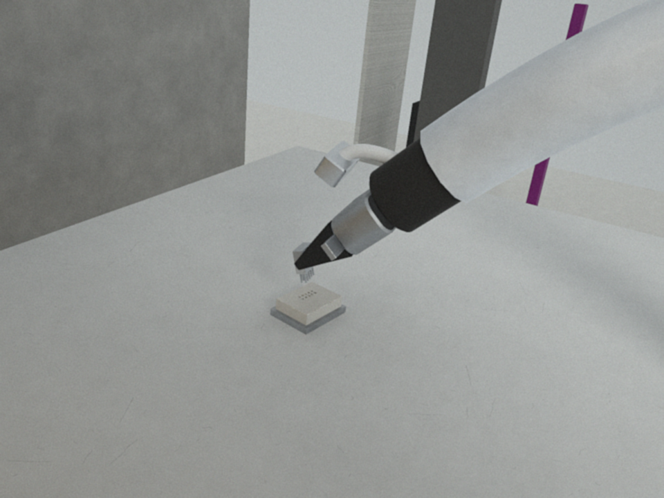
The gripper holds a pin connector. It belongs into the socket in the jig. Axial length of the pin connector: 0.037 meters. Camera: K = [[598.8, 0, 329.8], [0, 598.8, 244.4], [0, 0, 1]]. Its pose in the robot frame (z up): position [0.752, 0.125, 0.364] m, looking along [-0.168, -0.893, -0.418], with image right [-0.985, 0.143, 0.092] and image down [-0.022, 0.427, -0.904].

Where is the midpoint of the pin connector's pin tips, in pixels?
(307, 278)
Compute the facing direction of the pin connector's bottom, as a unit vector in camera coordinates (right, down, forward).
[0.14, 0.94, 0.32]
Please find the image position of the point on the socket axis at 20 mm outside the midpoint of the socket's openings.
(308, 278)
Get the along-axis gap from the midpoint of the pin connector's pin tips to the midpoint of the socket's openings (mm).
20 mm
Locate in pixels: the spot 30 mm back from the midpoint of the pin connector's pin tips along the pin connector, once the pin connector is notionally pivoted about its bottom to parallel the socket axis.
(309, 253)
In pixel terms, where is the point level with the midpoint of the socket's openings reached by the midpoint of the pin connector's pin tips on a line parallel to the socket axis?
(306, 295)
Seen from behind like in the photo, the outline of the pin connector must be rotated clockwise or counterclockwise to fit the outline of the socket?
clockwise
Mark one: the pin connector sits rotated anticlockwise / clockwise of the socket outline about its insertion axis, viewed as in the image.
anticlockwise
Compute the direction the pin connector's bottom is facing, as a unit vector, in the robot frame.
[-0.22, 0.13, -0.97]
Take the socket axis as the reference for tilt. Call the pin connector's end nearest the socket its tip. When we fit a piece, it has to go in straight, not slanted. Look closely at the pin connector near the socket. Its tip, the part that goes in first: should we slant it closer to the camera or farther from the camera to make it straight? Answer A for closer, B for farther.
B
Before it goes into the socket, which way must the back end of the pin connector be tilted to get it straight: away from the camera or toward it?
The back end must be tilted 6° toward the camera.
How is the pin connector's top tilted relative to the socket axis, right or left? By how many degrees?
left, 13°
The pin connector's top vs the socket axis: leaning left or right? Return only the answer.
left
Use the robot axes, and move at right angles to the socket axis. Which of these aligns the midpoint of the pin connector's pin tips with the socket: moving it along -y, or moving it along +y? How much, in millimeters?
-y, 1 mm
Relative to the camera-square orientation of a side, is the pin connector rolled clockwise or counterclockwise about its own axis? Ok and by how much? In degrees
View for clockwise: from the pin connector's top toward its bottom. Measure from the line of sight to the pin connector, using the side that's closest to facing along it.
clockwise, 28°
